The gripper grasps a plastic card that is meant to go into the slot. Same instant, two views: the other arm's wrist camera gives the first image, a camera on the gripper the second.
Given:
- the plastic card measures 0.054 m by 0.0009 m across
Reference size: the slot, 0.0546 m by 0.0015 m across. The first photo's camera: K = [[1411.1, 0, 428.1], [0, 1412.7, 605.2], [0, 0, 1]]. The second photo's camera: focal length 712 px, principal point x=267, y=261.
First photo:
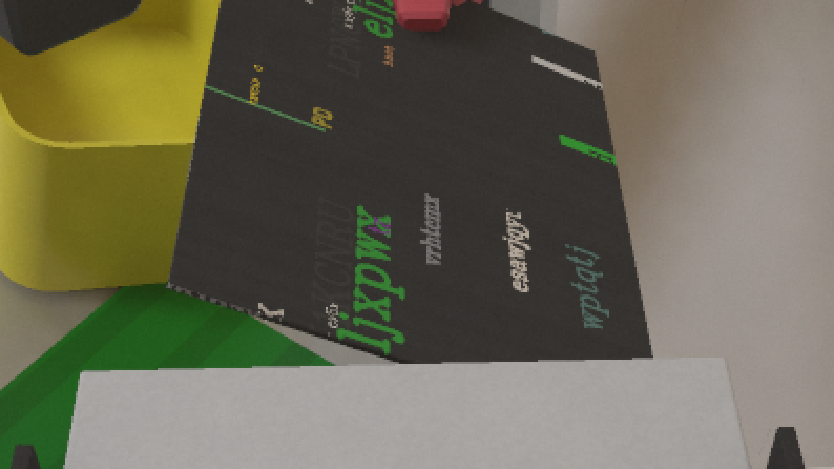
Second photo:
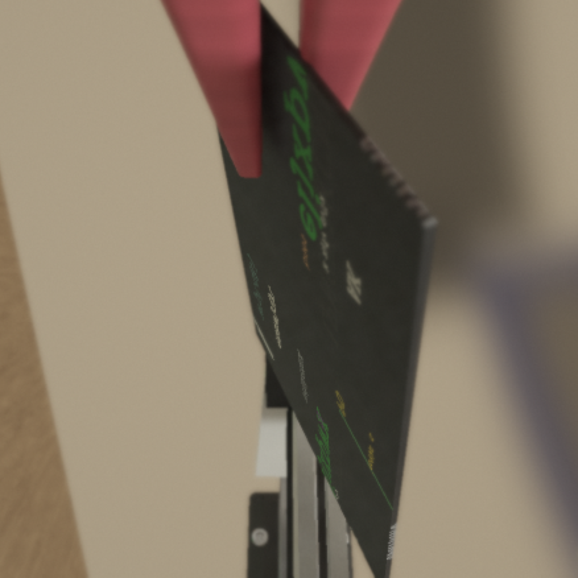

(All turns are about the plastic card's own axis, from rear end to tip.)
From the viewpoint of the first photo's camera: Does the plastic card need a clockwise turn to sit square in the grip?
No
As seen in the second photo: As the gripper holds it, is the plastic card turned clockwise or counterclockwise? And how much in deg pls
Counterclockwise, 23 degrees
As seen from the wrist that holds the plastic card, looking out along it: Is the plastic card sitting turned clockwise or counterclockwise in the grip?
Counterclockwise
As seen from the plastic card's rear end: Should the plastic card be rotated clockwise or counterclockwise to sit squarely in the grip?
Clockwise
